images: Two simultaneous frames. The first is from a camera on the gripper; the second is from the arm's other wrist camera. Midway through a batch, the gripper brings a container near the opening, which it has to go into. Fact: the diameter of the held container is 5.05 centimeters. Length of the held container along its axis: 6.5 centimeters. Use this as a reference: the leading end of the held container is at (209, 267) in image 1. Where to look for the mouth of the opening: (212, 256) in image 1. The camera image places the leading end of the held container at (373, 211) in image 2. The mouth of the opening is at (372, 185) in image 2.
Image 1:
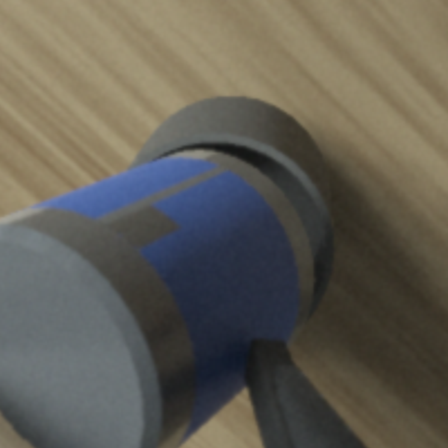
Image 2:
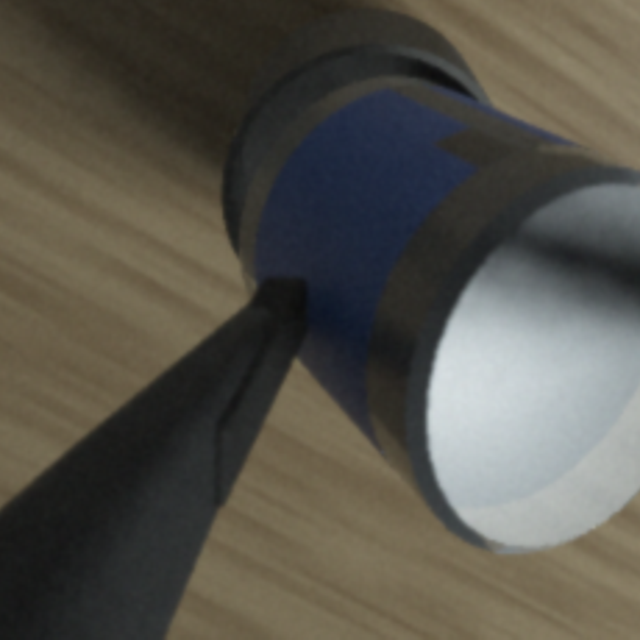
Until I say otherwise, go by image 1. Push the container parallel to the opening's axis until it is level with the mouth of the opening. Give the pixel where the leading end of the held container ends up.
(214, 251)
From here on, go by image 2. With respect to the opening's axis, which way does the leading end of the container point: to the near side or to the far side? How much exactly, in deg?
3 degrees to the near side
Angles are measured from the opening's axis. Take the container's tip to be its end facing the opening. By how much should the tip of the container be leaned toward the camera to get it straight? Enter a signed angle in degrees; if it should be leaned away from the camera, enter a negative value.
-3°
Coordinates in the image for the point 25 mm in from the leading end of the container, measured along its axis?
(439, 257)
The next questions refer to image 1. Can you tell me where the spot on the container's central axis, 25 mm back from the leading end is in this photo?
(151, 303)
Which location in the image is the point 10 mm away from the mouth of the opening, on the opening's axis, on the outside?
(208, 272)
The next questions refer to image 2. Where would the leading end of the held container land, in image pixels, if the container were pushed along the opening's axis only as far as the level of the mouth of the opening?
(371, 192)
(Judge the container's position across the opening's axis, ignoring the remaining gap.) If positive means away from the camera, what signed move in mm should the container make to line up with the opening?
-1.3 mm
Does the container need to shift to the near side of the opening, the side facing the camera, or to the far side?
near
